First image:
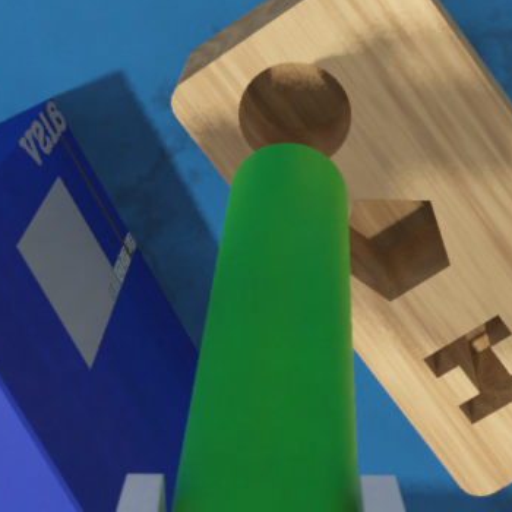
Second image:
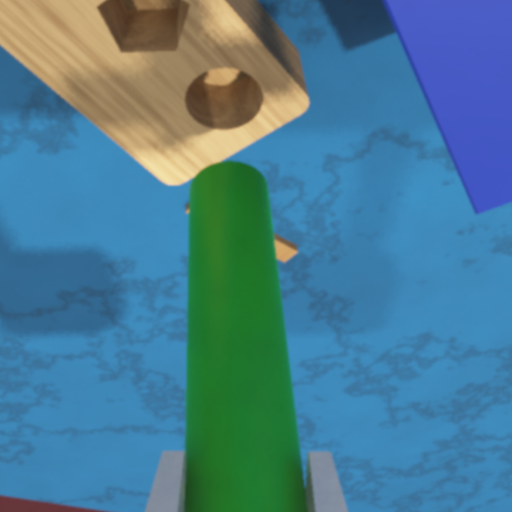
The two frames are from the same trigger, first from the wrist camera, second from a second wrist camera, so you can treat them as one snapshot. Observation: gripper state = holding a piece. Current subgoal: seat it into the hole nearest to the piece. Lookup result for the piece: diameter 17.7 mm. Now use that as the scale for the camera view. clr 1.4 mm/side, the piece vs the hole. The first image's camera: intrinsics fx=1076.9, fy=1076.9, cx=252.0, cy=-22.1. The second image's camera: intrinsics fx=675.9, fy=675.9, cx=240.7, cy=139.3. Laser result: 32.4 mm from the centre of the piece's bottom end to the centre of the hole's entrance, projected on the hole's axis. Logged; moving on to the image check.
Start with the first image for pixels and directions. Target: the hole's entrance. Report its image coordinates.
[294, 115]
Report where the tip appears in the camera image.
[288, 192]
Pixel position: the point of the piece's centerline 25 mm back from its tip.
[282, 283]
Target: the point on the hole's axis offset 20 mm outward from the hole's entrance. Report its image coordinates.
[291, 158]
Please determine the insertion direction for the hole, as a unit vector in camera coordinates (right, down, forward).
[0.07, -0.23, 0.97]
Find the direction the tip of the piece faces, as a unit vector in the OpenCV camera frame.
[0.07, -0.28, 0.96]
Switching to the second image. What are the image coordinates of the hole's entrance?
[224, 100]
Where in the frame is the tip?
[228, 187]
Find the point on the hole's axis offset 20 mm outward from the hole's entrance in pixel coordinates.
[226, 151]
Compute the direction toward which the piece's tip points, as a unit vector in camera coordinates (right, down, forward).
[-0.05, -0.61, 0.79]
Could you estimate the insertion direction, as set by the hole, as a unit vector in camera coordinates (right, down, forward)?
[-0.05, -0.65, 0.75]
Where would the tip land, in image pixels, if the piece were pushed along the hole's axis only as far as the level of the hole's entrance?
[223, 99]
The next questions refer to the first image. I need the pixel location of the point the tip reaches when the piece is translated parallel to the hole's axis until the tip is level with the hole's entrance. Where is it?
[295, 117]
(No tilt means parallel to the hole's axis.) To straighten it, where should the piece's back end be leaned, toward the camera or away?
It should be leaned toward the camera.
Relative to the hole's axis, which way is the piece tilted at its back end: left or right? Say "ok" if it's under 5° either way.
ok
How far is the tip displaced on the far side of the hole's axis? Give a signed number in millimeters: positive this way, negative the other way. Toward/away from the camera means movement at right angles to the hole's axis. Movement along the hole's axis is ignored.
0.2
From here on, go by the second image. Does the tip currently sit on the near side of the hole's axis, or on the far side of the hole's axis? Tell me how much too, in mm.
0.3 mm to the near side
